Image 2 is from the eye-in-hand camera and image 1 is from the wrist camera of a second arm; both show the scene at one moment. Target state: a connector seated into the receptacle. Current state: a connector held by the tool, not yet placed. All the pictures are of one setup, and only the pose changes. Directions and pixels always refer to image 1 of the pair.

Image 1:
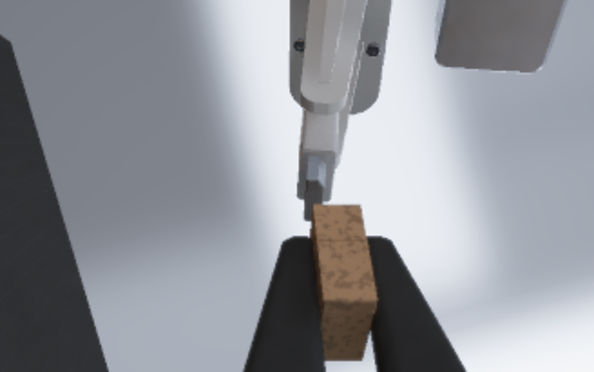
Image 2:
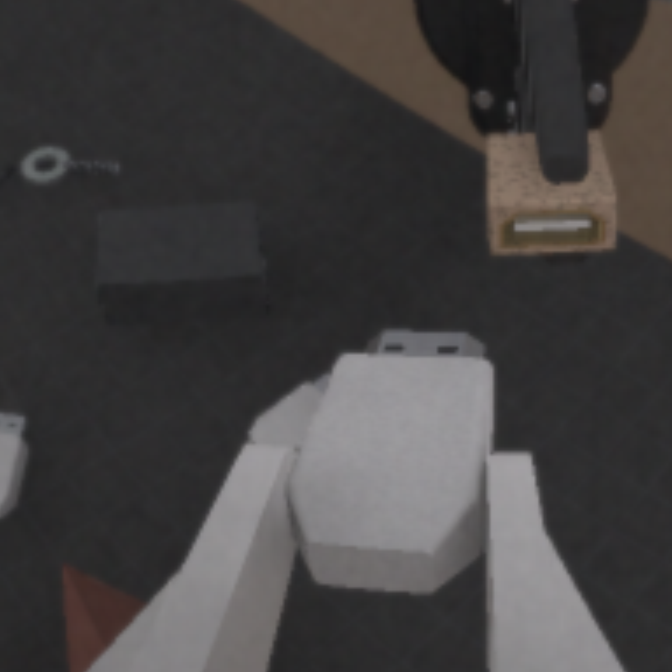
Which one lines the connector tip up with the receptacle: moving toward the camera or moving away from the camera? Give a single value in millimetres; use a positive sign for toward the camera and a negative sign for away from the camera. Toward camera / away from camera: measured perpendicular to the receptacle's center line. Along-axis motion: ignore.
16.2
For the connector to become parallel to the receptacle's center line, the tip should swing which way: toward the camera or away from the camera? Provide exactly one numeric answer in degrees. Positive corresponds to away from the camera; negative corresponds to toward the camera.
3
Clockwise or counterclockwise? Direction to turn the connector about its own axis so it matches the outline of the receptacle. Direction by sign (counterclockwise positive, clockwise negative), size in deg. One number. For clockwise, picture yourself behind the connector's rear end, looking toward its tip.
0
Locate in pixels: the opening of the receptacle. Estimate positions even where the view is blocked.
(331, 235)
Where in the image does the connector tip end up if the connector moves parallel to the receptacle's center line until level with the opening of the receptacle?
(323, 286)

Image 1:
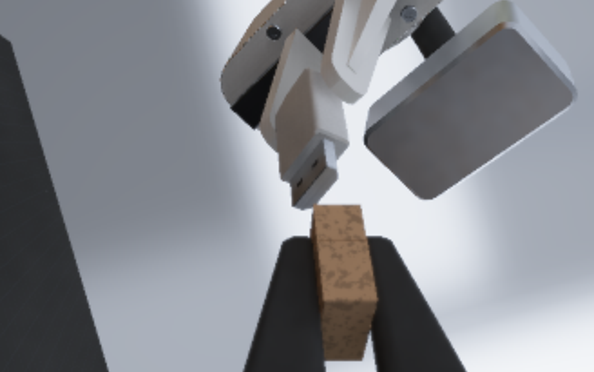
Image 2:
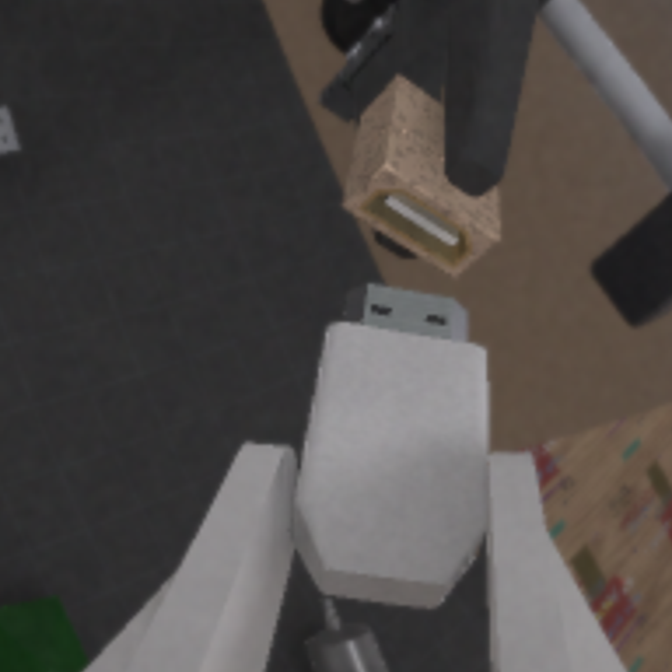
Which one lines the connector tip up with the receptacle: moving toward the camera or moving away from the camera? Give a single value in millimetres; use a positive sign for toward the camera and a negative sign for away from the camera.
-0.3
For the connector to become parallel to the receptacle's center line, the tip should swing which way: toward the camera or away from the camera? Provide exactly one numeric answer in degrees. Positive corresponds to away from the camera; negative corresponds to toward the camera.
0
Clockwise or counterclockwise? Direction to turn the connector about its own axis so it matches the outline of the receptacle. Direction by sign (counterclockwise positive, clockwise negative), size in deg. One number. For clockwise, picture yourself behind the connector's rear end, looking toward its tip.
-28
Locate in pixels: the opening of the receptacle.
(331, 235)
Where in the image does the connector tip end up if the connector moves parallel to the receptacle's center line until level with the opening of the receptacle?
(323, 235)

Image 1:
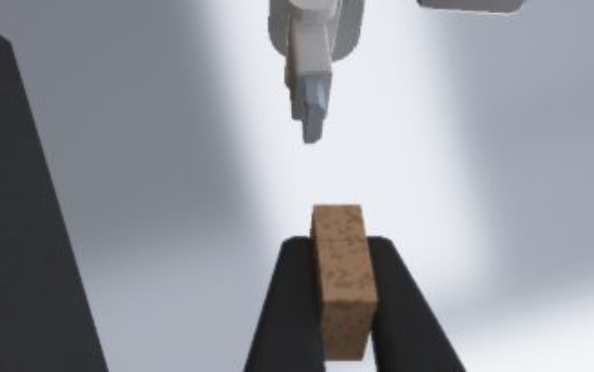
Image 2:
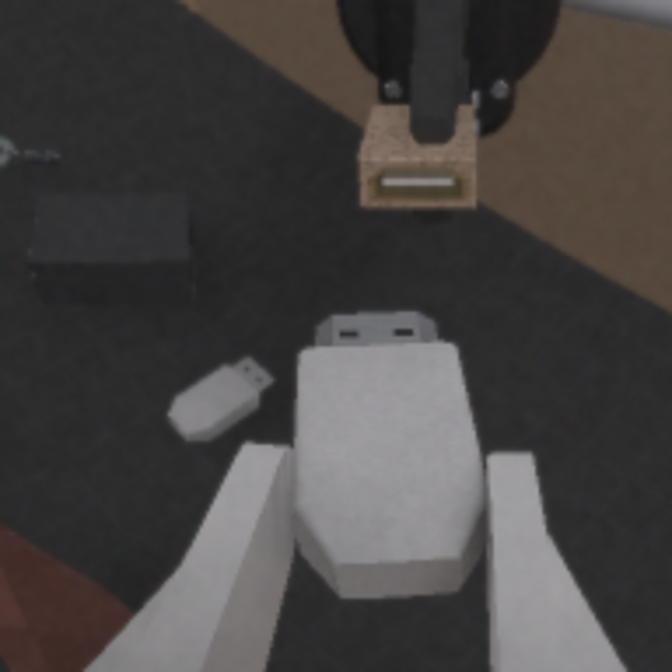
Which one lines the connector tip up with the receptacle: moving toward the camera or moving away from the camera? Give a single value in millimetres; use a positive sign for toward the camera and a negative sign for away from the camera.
2.8
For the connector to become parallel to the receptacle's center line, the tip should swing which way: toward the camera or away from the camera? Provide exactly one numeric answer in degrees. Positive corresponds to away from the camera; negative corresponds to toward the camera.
-8
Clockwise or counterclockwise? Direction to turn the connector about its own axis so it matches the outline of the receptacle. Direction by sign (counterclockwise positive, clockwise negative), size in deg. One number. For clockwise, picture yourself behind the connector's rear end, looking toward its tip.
1
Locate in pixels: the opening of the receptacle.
(331, 235)
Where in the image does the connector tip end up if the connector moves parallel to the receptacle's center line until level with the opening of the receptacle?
(329, 244)
